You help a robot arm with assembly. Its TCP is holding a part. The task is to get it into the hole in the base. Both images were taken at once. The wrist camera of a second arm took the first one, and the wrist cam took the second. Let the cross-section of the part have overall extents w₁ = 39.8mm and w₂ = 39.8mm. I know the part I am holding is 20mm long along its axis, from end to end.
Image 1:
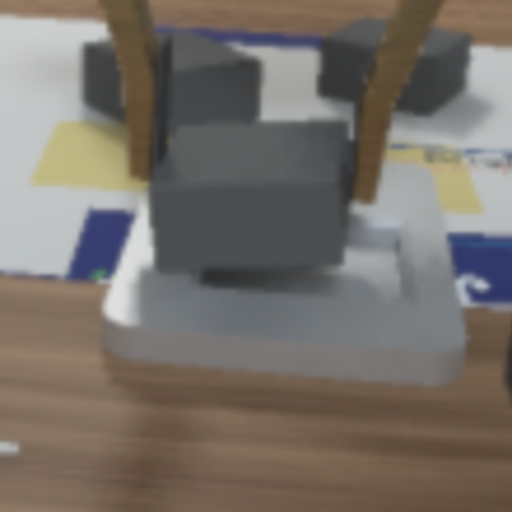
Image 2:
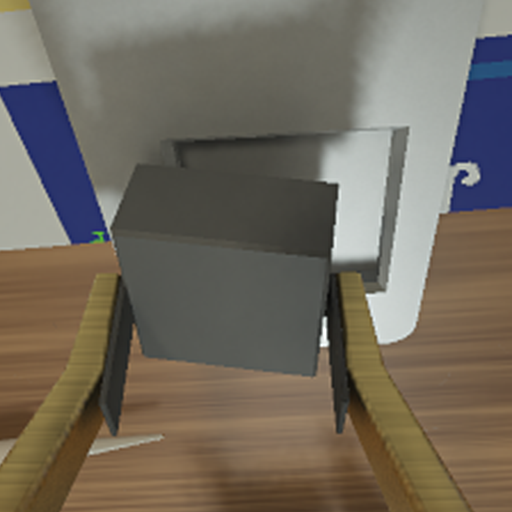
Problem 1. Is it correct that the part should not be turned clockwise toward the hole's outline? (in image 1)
Yes
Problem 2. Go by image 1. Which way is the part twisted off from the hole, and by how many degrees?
Clockwise, 4°
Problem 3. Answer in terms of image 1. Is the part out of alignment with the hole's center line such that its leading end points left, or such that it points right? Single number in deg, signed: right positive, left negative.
+9
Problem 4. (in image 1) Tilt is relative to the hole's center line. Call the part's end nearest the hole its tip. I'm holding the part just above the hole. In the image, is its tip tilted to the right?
Yes
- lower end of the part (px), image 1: (259, 234)
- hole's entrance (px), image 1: (305, 250)
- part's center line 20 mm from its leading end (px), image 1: (252, 149)
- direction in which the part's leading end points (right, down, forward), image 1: [0.12, 0.95, 0.27]
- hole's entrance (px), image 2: (287, 226)
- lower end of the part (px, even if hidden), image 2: (240, 243)
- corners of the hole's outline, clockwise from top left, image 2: (171, 148), (398, 135), (379, 287), (202, 296)
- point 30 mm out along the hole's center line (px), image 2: (293, 334)
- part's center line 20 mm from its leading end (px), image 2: (224, 314)
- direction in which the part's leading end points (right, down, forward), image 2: [0.13, -0.78, 0.61]
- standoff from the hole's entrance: 3.3 mm
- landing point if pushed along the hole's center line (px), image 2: (240, 232)
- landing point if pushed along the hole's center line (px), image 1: (258, 248)
